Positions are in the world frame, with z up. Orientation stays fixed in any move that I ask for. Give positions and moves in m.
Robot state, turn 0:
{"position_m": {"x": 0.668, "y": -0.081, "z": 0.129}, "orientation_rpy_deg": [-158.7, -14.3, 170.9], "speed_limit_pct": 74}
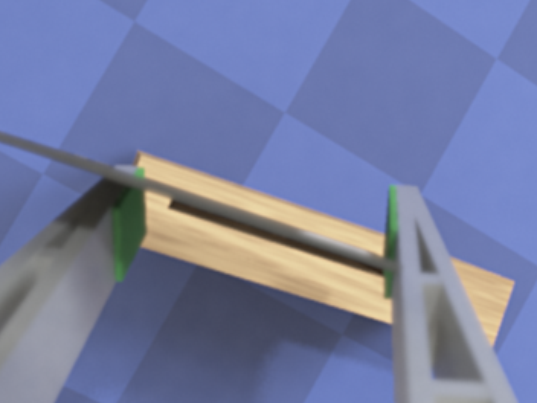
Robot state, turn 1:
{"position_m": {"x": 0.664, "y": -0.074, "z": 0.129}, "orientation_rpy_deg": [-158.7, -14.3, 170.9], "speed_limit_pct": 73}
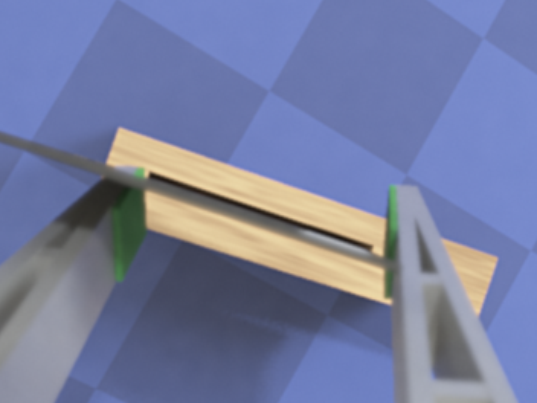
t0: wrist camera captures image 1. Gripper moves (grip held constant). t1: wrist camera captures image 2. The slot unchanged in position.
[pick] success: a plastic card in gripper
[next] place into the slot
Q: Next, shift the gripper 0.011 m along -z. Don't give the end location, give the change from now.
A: {"x": 0.000, "y": 0.000, "z": -0.011}
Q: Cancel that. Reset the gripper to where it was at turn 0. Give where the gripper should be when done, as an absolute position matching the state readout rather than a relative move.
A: {"x": 0.668, "y": -0.081, "z": 0.129}
